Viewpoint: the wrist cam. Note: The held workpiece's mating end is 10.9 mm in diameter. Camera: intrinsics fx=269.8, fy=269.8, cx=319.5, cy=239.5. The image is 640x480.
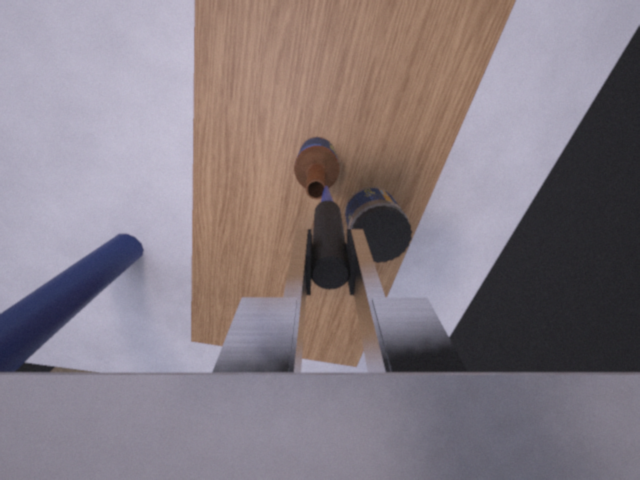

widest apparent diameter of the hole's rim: 17 px
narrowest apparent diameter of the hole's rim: 17 px
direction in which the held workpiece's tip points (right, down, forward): [0.01, -0.47, 0.89]
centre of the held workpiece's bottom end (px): (326, 187)
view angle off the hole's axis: 17°
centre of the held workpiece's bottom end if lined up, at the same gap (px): (315, 189)
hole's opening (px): (315, 189)

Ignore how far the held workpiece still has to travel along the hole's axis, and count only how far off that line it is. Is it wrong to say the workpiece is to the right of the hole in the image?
No

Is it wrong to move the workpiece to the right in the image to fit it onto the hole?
Yes
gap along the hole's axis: 0 mm
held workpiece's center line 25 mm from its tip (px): (326, 198)

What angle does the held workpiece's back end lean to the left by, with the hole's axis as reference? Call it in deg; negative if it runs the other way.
0
